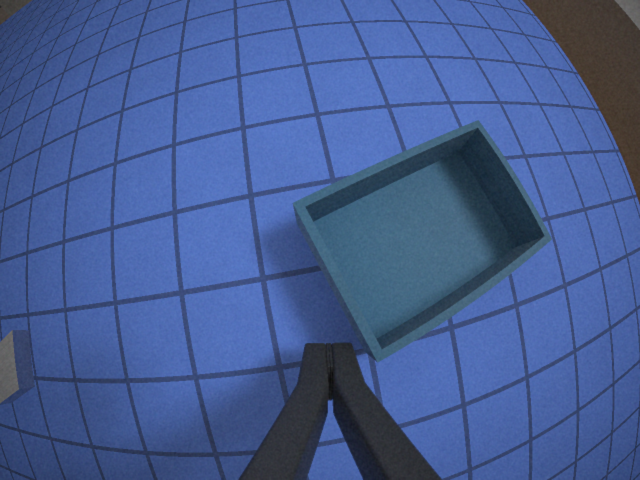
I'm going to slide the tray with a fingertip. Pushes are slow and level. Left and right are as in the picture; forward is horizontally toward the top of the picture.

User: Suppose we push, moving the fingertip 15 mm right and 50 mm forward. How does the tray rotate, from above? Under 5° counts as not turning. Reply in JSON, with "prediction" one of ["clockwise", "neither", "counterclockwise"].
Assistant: {"prediction": "clockwise"}
